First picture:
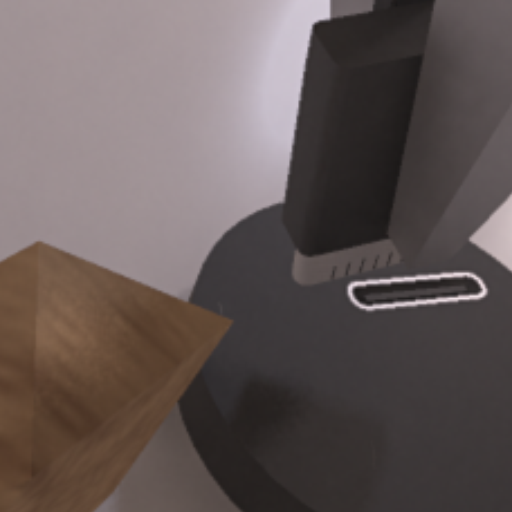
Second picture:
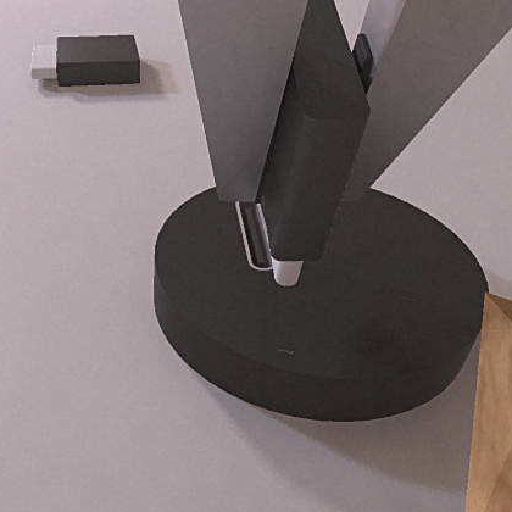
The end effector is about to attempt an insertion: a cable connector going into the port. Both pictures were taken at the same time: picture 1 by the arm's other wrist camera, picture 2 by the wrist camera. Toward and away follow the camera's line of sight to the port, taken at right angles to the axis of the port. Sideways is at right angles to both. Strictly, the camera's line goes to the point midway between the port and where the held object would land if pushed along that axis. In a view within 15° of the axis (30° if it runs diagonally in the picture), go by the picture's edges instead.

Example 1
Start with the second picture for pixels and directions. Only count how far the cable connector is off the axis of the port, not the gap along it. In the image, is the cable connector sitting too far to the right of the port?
Yes
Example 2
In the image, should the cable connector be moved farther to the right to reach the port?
No
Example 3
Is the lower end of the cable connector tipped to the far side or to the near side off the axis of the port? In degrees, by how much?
14 degrees to the far side
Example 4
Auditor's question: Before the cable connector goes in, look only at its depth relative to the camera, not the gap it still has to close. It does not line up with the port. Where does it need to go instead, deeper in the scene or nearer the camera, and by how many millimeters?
Deeper in the scene, 17 mm
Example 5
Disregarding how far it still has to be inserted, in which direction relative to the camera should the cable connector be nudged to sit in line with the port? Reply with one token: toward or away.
away
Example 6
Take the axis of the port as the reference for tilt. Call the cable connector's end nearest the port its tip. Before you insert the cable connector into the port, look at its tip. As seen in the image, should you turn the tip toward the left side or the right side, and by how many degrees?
The right side, 2 degrees
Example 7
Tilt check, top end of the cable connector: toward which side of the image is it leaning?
Right
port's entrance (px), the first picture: (419, 290)
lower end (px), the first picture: (373, 258)
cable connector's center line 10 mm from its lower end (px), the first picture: (386, 218)
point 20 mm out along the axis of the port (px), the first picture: (472, 217)
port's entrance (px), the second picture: (254, 231)
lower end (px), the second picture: (277, 232)
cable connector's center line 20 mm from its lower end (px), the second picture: (293, 166)
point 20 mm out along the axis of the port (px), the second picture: (264, 162)
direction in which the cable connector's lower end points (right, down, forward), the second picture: [0.03, 0.57, 0.82]
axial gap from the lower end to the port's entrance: 12 mm
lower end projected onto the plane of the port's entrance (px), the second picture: (270, 274)
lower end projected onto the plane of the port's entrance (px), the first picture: (345, 302)
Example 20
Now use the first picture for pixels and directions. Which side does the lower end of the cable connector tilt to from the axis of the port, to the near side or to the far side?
far side
